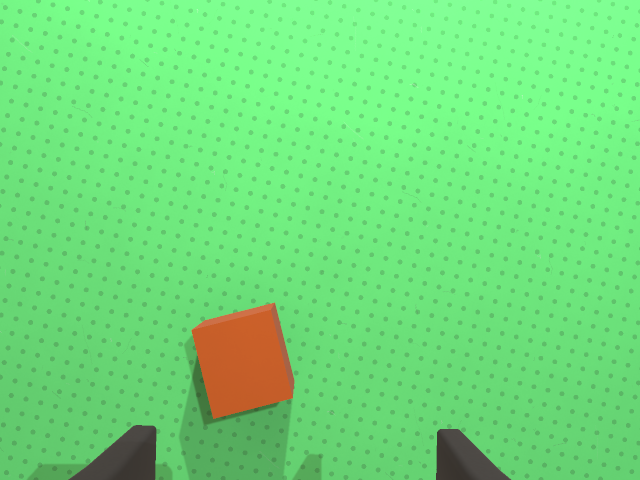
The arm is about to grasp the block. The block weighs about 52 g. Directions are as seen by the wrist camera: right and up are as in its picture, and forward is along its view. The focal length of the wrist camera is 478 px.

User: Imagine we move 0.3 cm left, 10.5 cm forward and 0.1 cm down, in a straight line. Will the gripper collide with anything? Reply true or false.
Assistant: true

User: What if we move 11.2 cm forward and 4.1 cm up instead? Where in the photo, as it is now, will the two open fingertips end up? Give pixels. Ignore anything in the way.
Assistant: (227, 285) and (385, 288)

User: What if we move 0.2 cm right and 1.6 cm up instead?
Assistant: (162, 404) and (442, 408)

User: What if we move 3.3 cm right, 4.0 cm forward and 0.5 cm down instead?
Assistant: (278, 422) and (496, 425)

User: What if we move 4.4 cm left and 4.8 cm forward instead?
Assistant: (87, 402) and (298, 405)
